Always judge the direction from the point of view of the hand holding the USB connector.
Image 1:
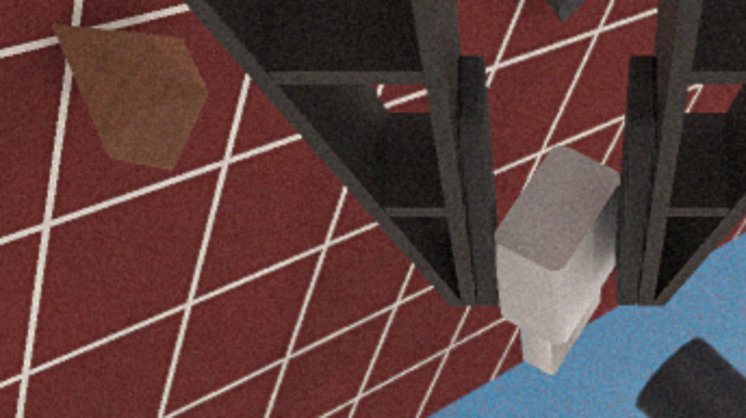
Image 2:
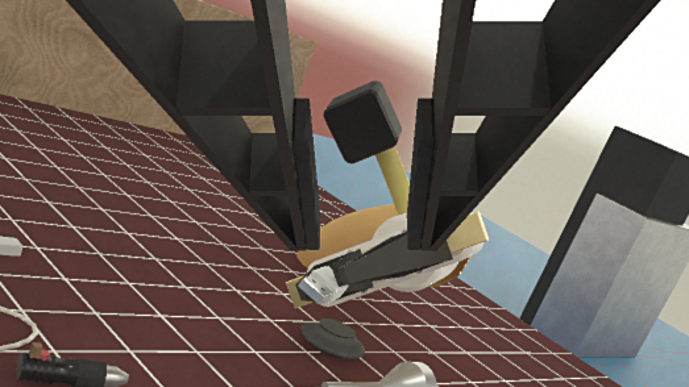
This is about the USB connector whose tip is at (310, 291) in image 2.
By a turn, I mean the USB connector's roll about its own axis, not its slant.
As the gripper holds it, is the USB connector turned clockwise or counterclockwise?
Clockwise
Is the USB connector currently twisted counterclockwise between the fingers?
No
